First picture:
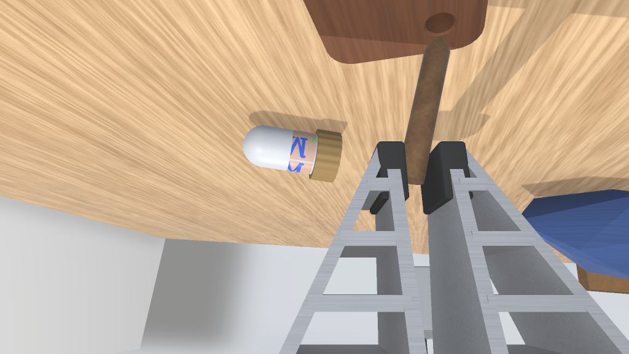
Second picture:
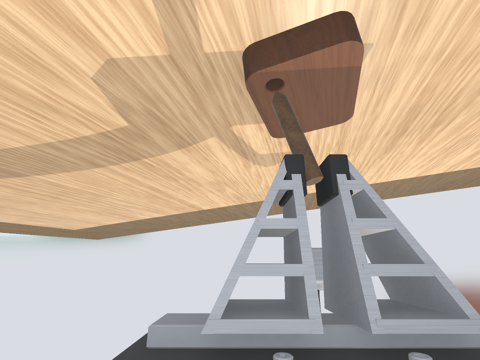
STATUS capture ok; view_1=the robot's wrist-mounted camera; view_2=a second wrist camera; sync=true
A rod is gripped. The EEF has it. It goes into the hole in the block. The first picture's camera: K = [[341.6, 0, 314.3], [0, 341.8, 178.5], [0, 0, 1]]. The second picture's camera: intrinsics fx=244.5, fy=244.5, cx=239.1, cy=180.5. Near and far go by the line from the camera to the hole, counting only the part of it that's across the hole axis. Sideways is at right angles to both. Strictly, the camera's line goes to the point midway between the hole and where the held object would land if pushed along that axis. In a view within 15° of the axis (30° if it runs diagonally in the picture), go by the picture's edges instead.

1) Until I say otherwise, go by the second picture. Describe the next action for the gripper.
Swing the rod's tail end 11° left and 3° to the far side, pivoting on its tip. Shift the rod 0.6 mm to the far side. Then slide it straight in.
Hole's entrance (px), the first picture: [440, 24]
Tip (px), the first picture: [439, 39]
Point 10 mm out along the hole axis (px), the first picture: [440, 51]
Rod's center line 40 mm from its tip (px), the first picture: [414, 160]
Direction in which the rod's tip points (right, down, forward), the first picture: [0.26, -0.94, 0.21]
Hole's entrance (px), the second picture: [274, 85]
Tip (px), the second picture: [276, 93]
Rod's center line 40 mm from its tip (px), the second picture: [308, 167]
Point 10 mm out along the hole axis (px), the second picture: [277, 103]
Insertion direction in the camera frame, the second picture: [-0.09, -0.94, 0.31]
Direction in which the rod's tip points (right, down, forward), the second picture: [-0.26, -0.88, 0.40]
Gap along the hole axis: 4.9 mm
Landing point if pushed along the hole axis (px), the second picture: [274, 84]
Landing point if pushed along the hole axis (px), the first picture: [439, 26]
